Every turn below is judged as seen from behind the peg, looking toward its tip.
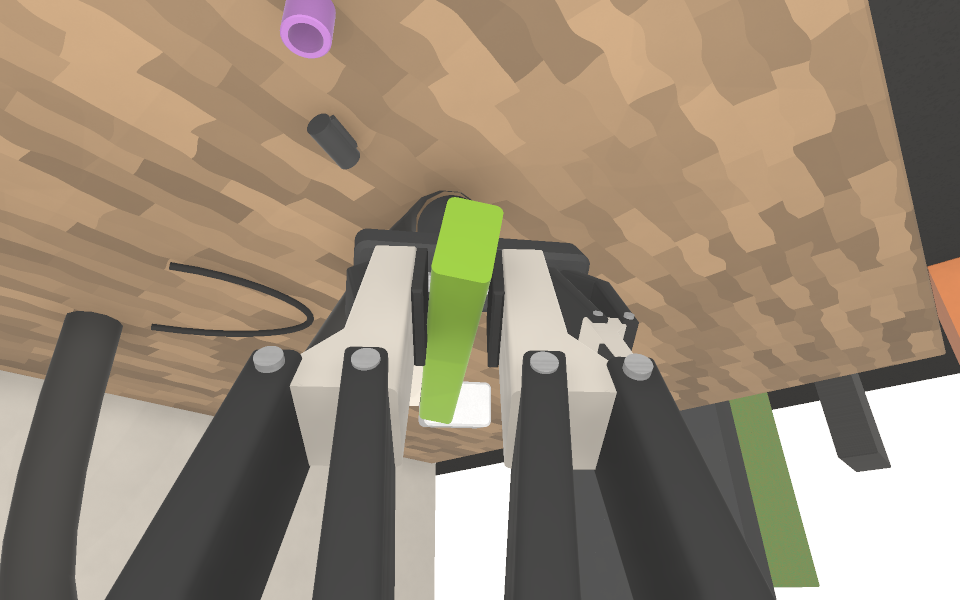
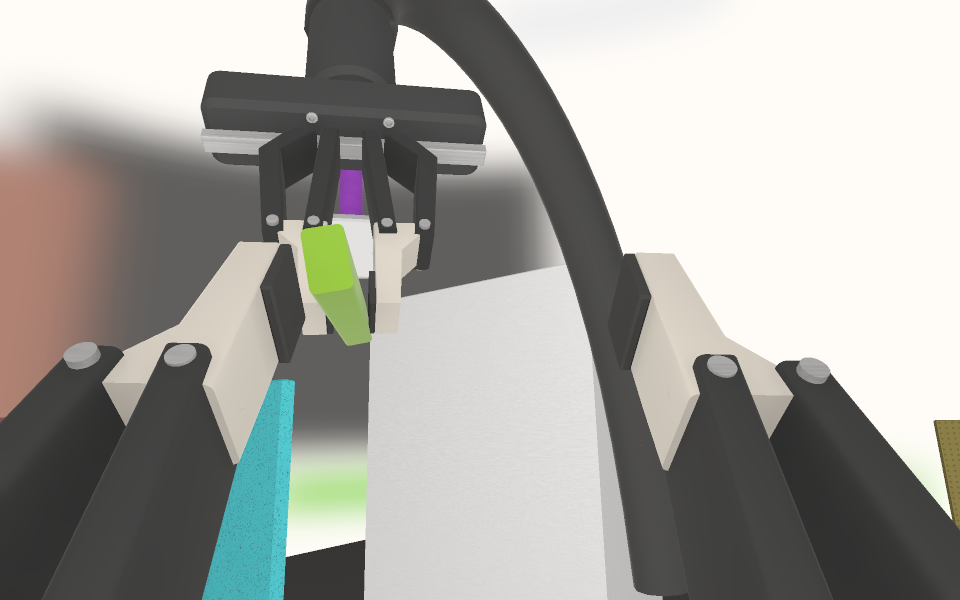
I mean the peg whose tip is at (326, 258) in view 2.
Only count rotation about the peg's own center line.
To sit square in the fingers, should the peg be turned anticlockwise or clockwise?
anticlockwise
